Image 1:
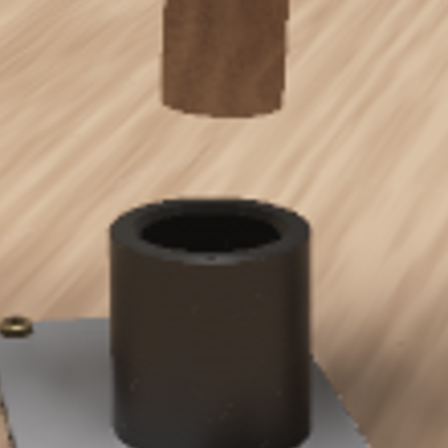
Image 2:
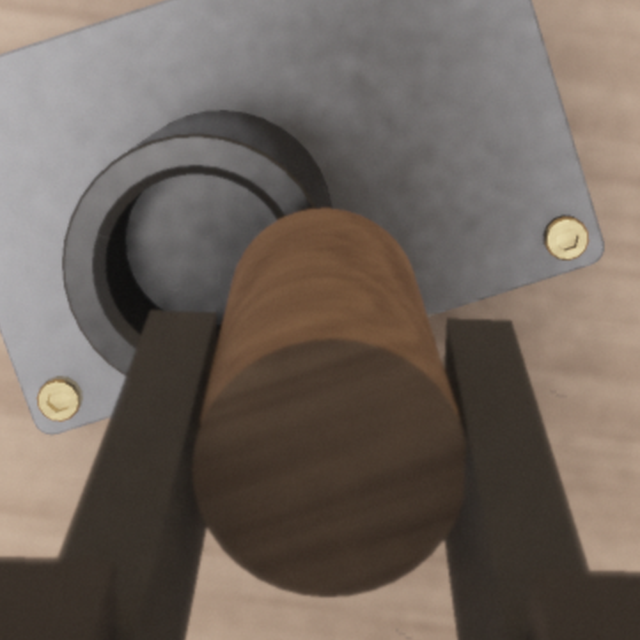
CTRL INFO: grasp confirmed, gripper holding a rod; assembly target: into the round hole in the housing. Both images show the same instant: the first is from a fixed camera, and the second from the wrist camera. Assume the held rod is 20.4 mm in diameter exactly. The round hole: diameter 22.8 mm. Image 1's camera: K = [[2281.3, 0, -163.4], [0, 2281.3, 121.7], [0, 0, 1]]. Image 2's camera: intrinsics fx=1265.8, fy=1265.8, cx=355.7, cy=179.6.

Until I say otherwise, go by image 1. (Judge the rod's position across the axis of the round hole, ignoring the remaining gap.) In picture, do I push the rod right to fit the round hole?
No
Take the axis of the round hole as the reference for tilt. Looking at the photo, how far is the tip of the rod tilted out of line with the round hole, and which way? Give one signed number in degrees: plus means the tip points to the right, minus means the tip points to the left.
-3.1°
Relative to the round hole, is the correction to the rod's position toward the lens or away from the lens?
Toward the lens
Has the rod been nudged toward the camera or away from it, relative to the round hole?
Away from it
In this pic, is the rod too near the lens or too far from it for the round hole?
Too far
